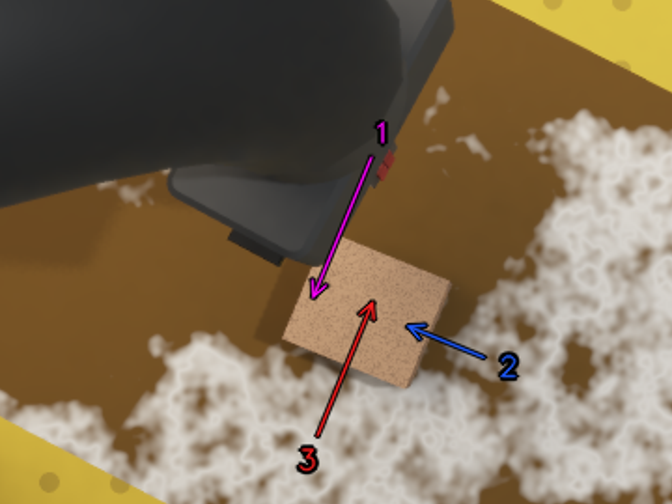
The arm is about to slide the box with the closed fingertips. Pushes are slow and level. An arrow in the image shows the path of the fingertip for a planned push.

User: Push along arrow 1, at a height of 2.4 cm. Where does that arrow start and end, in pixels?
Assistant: From (371, 157) to (313, 296)

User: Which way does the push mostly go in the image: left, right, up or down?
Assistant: down

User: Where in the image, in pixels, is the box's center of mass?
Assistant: (369, 310)

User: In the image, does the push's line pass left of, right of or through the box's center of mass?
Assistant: Left of it

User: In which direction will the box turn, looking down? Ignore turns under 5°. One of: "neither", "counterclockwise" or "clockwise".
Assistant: counterclockwise
